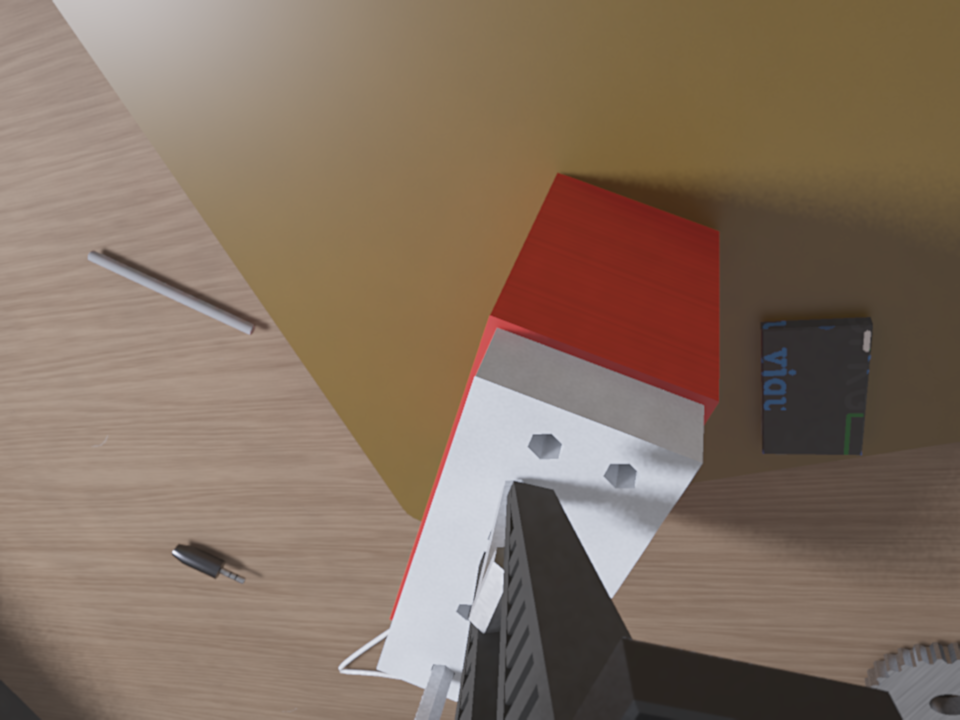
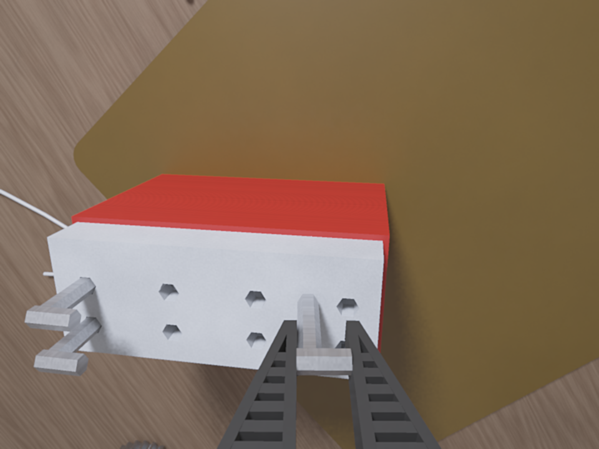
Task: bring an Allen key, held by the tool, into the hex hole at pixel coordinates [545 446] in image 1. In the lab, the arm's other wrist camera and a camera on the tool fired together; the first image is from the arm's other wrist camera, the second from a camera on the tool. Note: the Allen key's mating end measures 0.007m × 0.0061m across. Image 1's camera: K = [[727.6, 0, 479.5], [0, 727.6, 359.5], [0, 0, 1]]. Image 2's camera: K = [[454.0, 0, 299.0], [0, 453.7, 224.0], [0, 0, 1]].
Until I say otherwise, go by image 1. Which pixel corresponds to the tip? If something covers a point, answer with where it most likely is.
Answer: x=516, y=490
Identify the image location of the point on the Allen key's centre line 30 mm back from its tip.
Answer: x=494, y=597
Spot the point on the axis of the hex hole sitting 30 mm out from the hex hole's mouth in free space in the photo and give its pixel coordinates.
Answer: x=512, y=564
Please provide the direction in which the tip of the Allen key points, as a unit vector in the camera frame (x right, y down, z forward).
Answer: [0.17, -0.47, 0.87]
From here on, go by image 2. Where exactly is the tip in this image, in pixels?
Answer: x=307, y=301
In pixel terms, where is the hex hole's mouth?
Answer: x=347, y=307
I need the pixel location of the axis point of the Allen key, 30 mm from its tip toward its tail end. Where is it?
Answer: x=309, y=357
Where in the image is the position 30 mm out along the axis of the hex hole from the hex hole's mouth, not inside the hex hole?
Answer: x=341, y=360
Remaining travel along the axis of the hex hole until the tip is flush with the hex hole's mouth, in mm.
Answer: 1.5 mm
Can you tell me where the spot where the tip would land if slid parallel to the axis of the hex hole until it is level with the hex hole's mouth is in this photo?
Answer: x=308, y=299
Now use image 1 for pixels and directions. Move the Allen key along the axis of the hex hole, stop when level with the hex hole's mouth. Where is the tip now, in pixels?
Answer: x=518, y=485
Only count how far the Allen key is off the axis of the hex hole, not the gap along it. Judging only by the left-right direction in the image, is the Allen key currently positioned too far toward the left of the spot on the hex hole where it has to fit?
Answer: Yes
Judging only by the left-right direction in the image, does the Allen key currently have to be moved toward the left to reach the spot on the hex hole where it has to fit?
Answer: No
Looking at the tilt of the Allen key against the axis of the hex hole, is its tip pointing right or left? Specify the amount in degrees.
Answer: Left, 3°
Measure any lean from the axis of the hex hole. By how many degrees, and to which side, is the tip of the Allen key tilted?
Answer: 3° to the left
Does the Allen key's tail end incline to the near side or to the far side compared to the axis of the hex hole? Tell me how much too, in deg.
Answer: Near side, 8°
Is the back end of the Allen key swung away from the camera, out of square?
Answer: No
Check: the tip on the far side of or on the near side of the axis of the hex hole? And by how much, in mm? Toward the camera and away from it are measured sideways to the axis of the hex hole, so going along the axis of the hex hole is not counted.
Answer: Far side, 13.1 mm
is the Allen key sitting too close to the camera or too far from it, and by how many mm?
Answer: too far from the camera, 13.1 mm
